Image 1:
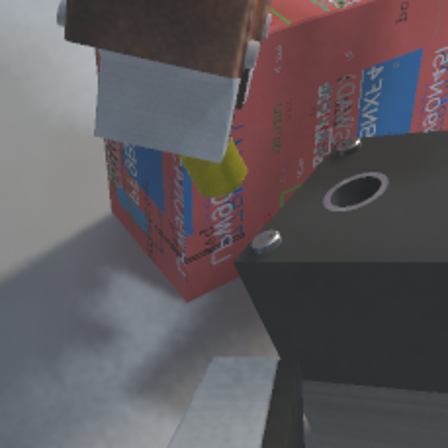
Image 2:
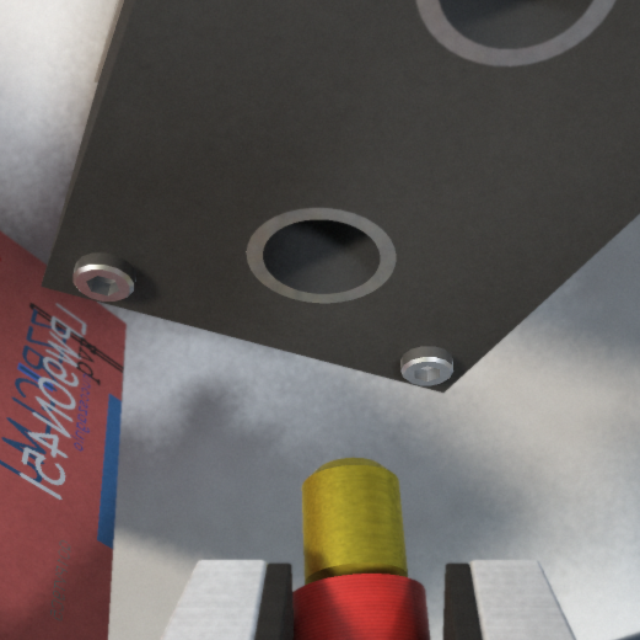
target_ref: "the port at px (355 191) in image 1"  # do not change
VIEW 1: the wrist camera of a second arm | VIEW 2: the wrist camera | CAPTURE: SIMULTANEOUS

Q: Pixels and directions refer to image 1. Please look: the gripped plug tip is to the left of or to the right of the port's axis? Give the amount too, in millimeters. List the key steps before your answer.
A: Leading end at (226, 186), port at (355, 191)
Gap along the axis ≈ 11.2 mm
Pushed straight in, it lands at (247, 230)
Its miss has a component of 114.7 px left
Scale that way ≈ 4.7 px/mm
Offset = 114.7 / 4.7 = 24.4 mm
Answer: left, 24.4 mm
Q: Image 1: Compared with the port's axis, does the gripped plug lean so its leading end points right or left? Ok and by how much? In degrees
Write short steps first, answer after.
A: Leading end at (226, 186)
10 mm back along its center line: (205, 148)
If it were straight, that would be at (207, 146)
The difference has a component of 2.4 px left
At about 4.97 px/mm, that's 2.4 / 4.97 = 0.5 mm
Its tail end leans asin(0.5 / 10) = 3° that way, so its leading end points right
Answer: right, 3 degrees
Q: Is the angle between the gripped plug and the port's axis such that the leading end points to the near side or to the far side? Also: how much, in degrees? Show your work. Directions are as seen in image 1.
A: If it were straight, the gripped plug would be seen about 67° from end-on
It's seen about 64° from end-on
Its tail end leans 67 - 64 = 3° to the near side, so its leading end points to the far side
Answer: far side, 3 degrees
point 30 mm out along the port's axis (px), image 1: (305, 67)
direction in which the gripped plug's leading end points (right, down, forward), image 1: [0.35, 0.83, 0.43]
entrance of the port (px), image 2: (321, 258)
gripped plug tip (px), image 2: (349, 472)
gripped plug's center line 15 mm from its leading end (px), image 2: (358, 605)
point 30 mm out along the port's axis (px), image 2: (309, 551)
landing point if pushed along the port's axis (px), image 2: (350, 387)
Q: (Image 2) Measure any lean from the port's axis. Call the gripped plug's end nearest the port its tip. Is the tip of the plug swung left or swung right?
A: It's swung left.
